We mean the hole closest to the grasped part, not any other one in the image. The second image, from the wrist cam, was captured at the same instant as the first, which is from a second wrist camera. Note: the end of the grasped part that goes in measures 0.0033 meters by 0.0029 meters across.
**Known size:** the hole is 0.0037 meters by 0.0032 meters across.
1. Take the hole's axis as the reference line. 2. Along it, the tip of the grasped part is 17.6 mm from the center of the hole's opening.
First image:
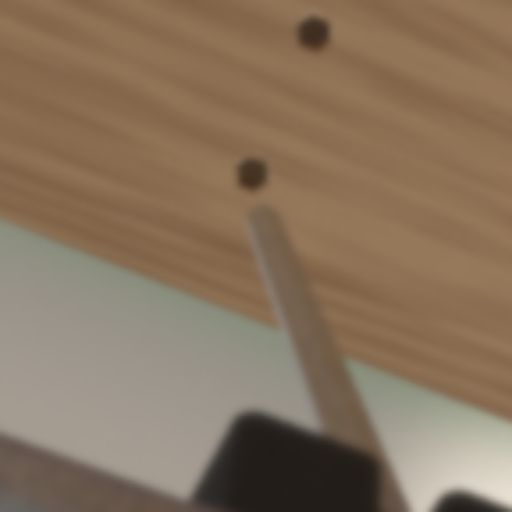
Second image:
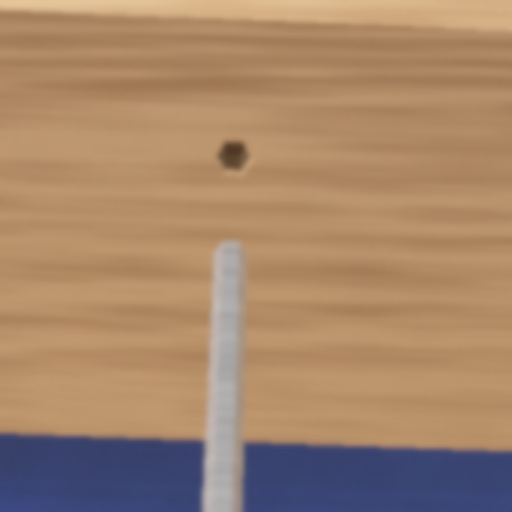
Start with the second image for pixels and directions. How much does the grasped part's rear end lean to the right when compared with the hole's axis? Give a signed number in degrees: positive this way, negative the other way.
0
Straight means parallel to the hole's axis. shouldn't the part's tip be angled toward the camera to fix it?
no
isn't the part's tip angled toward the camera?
yes
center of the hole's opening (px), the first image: (252, 173)
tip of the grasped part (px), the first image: (262, 220)
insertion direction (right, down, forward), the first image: [-0.14, -0.33, 0.93]
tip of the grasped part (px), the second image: (230, 253)
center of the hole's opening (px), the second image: (233, 157)
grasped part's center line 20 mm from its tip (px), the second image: (226, 392)
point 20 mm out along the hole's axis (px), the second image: (230, 268)
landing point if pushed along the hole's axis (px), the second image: (233, 156)
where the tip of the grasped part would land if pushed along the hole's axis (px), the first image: (251, 174)
